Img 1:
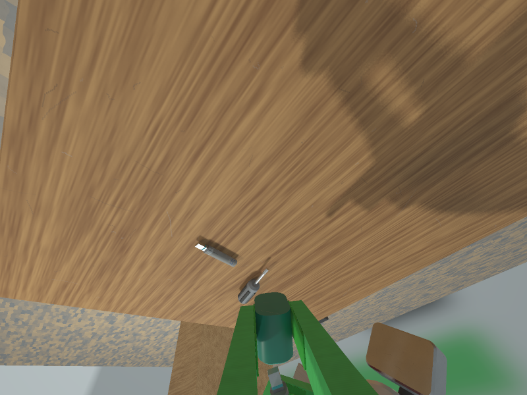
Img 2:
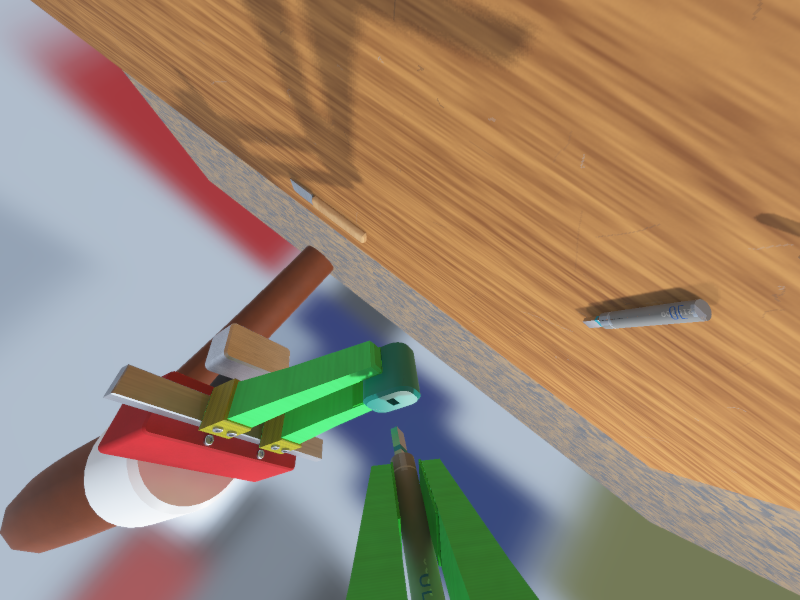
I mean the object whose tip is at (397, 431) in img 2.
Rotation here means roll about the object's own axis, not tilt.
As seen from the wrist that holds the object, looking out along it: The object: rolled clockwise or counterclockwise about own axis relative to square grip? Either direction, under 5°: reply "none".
Counterclockwise
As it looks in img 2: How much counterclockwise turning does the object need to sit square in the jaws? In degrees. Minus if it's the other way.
-28
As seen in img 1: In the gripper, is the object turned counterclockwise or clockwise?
Clockwise
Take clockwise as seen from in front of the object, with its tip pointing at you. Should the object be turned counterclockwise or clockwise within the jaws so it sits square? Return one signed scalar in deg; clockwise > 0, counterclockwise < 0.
-28
